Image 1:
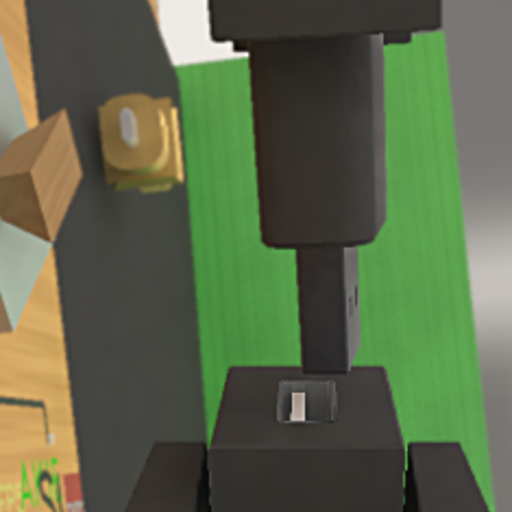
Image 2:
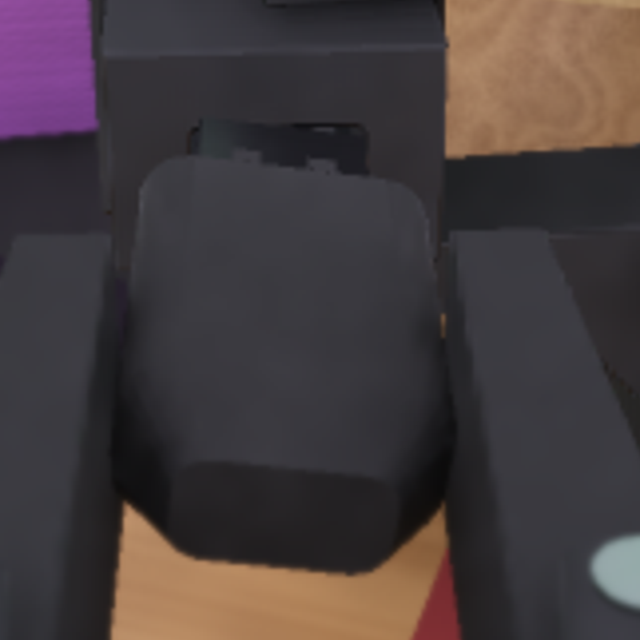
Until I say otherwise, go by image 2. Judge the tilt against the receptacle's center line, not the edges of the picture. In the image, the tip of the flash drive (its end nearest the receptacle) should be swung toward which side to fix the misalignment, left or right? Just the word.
left

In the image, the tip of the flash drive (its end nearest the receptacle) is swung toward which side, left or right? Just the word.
right

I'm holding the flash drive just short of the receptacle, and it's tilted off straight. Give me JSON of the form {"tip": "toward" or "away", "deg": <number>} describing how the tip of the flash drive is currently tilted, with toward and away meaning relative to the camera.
{"tip": "toward", "deg": 3}

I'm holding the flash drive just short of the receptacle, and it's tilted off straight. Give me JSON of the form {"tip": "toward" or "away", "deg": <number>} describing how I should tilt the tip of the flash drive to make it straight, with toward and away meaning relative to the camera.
{"tip": "away", "deg": 3}

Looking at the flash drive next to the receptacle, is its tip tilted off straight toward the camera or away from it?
Its tip is tilted off toward the camera.

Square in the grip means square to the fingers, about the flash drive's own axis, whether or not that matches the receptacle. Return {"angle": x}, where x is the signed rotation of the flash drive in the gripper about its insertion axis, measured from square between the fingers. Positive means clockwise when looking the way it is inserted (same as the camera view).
{"angle": 8}

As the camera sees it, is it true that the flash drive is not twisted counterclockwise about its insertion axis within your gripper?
Yes

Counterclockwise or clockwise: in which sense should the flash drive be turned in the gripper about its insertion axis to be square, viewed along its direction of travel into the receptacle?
Counterclockwise

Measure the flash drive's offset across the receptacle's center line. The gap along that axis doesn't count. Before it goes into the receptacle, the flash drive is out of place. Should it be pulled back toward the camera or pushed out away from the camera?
Pushed out

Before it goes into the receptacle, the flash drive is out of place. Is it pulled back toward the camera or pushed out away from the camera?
Pulled back

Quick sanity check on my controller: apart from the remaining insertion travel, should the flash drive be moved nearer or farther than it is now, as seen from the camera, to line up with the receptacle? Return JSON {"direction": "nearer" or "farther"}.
{"direction": "farther"}

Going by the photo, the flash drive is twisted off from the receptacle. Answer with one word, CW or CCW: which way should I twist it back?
CCW

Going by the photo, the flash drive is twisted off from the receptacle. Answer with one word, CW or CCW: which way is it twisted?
CW

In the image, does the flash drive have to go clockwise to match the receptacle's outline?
No.
